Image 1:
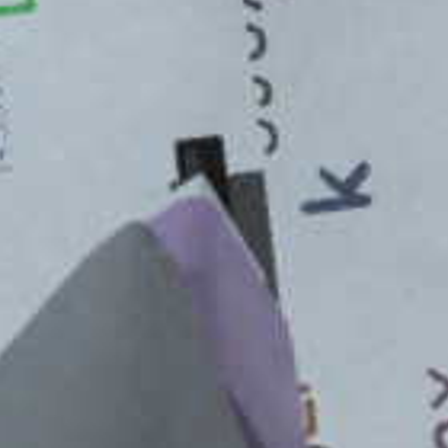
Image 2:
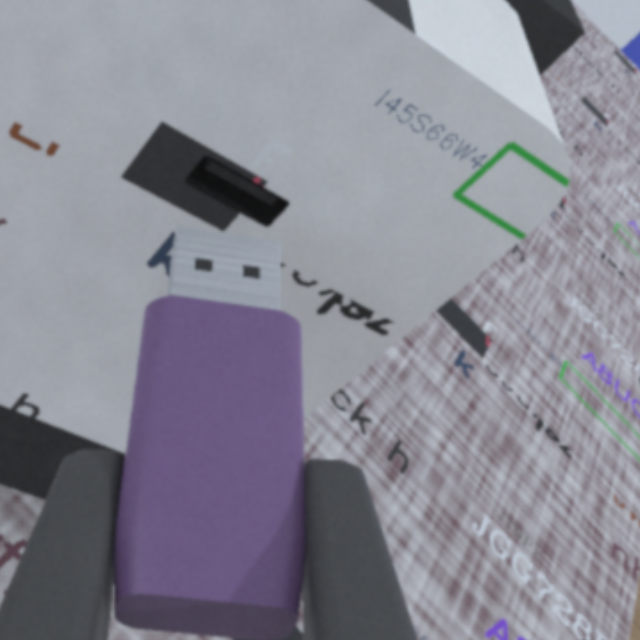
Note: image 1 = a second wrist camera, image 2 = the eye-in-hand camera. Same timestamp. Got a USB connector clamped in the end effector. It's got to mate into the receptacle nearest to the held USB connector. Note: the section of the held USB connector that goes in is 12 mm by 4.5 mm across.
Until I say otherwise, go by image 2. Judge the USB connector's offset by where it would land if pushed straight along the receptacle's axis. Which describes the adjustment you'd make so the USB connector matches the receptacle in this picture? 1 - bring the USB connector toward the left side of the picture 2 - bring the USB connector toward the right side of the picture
2
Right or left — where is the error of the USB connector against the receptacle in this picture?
Left
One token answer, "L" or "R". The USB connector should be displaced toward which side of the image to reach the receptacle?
R
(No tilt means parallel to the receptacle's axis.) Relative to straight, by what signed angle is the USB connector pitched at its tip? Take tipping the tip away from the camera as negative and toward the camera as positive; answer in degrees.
+2.1°
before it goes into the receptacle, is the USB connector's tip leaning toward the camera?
yes
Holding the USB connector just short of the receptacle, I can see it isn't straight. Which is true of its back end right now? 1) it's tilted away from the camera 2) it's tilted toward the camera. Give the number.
1
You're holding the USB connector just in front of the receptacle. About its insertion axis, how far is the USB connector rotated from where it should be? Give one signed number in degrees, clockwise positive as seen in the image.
-23.7°
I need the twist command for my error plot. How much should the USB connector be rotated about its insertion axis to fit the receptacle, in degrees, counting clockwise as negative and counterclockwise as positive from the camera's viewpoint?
-23.7°
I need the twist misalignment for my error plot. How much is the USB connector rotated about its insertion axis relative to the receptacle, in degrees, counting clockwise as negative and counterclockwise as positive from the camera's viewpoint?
23.7°
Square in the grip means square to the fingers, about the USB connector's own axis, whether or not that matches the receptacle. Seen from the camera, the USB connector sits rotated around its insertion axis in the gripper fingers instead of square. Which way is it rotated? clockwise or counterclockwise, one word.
clockwise
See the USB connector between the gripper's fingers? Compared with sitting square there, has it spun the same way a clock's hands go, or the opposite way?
It has spun the same way as a clock's hands, by 7.7°.
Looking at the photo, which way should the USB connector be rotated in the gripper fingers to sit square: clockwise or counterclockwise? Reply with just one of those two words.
counterclockwise
